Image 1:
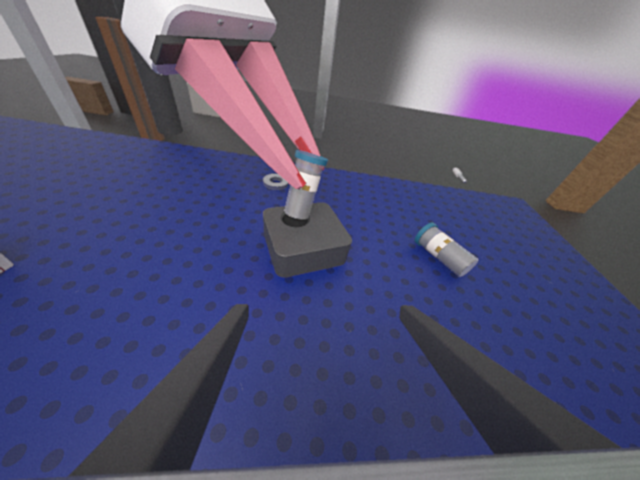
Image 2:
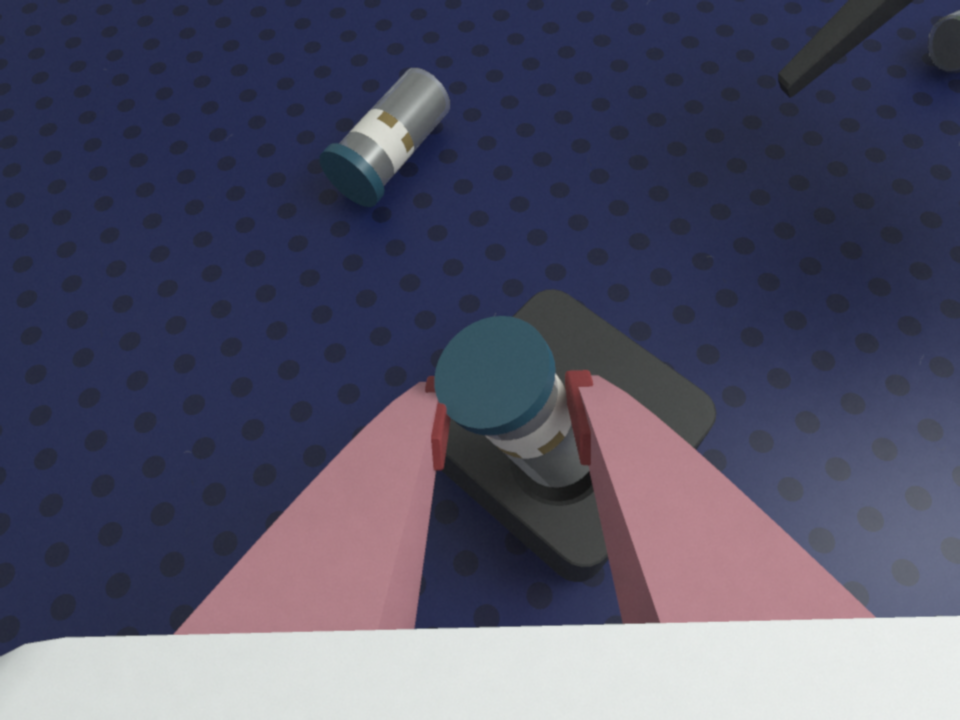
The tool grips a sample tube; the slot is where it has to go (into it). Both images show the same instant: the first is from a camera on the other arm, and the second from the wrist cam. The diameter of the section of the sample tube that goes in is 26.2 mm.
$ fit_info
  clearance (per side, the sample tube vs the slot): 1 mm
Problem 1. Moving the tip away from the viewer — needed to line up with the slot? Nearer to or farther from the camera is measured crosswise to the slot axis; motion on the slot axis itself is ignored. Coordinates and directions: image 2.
No
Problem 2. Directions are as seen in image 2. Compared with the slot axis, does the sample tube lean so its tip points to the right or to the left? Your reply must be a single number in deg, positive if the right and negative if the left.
19
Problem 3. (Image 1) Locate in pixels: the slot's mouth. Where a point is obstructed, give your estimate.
(295, 217)
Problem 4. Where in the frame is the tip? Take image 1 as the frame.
(296, 214)
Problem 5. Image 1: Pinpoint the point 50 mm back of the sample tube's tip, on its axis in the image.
(308, 167)
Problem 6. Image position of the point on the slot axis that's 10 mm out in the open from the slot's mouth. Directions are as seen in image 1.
(295, 210)
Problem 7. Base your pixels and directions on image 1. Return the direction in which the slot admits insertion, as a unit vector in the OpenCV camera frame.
[-0.12, 0.73, 0.67]
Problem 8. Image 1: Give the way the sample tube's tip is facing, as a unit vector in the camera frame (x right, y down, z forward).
[-0.28, 0.87, 0.41]
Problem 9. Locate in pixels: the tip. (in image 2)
(558, 449)
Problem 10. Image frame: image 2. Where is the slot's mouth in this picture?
(557, 458)
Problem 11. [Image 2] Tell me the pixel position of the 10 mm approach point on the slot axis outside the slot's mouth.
(558, 448)
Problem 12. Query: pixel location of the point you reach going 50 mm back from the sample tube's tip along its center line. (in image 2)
(506, 388)
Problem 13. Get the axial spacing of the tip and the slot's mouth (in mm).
5.4 mm
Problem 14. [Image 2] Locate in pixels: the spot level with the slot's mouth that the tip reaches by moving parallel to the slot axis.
(558, 454)
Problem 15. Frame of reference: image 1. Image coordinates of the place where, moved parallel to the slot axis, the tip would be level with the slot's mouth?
(296, 218)
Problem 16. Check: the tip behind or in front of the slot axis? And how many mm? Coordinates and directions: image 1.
In front, 0.9 mm
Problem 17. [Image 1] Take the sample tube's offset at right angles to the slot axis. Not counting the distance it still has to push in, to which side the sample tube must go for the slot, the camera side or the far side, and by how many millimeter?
To the far side, 0.9 mm.
